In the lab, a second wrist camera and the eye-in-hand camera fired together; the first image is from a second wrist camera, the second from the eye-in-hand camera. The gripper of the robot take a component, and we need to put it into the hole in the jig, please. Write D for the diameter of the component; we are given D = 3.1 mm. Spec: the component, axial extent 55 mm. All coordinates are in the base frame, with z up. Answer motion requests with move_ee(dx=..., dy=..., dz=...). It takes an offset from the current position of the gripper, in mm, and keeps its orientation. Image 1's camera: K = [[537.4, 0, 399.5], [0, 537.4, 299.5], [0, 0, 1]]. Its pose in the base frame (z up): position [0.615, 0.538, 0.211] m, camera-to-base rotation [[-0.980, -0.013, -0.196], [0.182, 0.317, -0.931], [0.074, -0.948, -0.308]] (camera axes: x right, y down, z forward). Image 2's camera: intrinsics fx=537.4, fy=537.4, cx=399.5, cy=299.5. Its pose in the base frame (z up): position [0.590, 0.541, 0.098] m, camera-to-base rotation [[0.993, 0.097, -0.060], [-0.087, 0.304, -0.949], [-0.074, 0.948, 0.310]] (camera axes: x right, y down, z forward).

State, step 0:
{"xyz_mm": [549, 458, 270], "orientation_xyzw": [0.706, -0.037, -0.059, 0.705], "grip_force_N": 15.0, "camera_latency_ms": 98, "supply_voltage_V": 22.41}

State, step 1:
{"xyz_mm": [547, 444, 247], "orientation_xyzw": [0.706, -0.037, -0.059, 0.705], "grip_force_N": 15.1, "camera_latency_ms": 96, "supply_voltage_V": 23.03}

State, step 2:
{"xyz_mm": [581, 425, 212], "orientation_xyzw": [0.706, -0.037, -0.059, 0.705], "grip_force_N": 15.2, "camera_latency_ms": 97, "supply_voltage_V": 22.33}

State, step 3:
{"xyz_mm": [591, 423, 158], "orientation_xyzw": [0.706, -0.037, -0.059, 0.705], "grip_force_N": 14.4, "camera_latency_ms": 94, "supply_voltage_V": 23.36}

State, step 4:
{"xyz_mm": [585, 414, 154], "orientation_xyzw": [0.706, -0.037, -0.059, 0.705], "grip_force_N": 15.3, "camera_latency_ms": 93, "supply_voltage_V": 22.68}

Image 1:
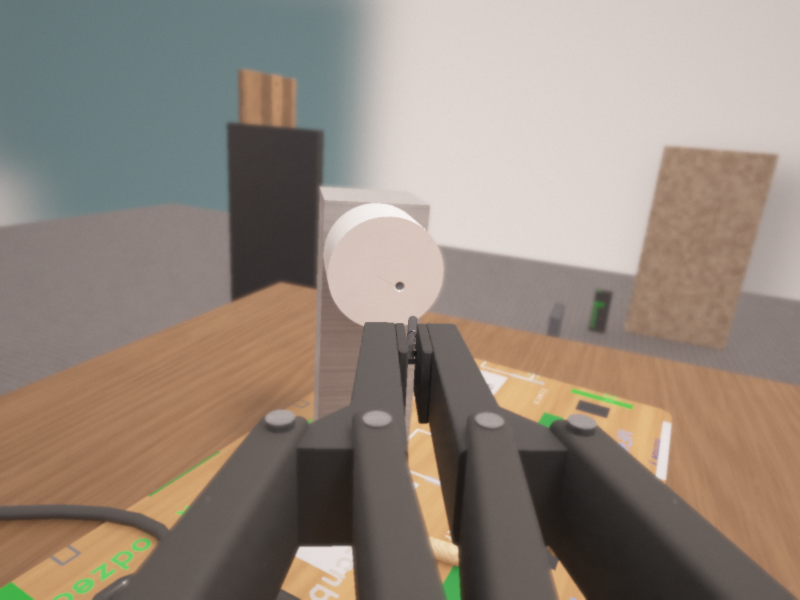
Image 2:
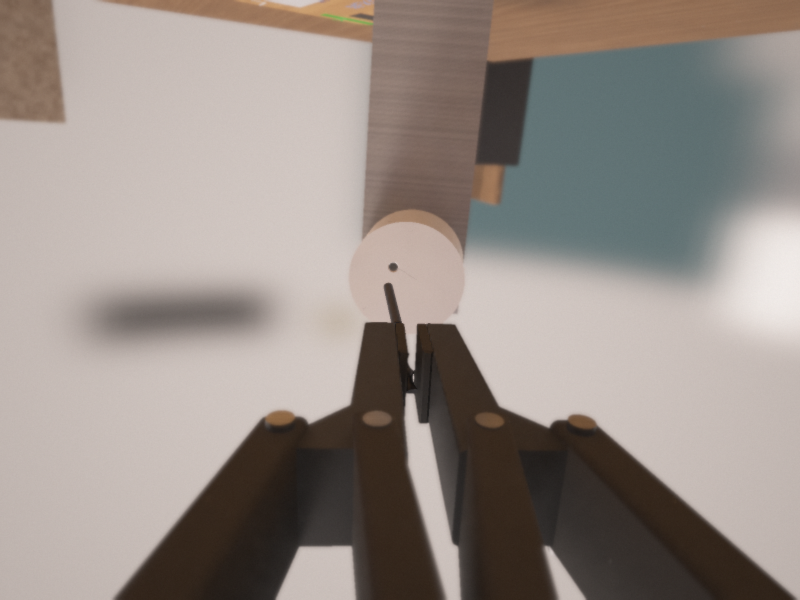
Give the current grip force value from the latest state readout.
15.3 N

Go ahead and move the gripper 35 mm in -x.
move_ee(dx=-35, dy=0, dz=0)

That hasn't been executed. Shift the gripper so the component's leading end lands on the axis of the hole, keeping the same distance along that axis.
move_ee(dx=-1, dy=0, dz=2)
